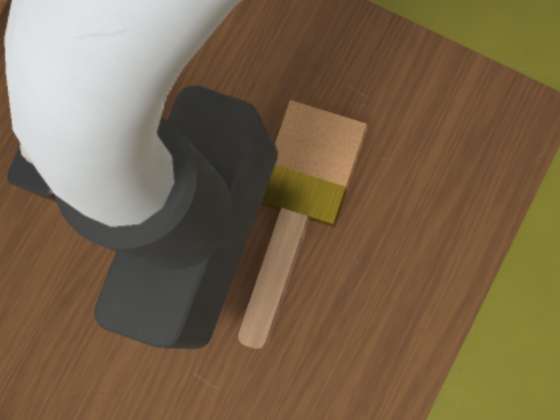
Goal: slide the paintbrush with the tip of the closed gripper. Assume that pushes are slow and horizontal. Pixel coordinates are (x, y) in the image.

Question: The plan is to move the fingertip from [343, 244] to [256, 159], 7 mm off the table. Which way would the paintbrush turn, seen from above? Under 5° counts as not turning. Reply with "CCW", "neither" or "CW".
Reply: CW
